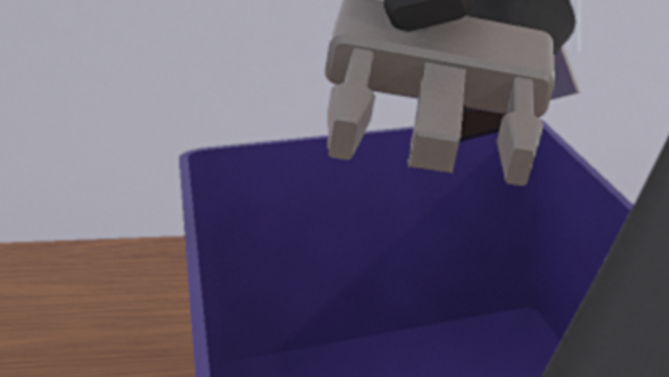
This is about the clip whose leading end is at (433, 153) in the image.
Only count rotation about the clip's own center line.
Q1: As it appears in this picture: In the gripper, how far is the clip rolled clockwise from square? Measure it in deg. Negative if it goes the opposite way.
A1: +30
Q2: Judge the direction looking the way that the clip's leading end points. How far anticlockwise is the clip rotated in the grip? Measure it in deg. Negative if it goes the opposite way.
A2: +30
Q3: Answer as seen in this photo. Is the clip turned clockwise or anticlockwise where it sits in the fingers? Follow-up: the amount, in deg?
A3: 30 degrees clockwise
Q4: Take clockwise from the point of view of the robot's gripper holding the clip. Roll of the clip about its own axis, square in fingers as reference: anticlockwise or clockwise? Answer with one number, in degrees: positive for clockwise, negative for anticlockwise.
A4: -30
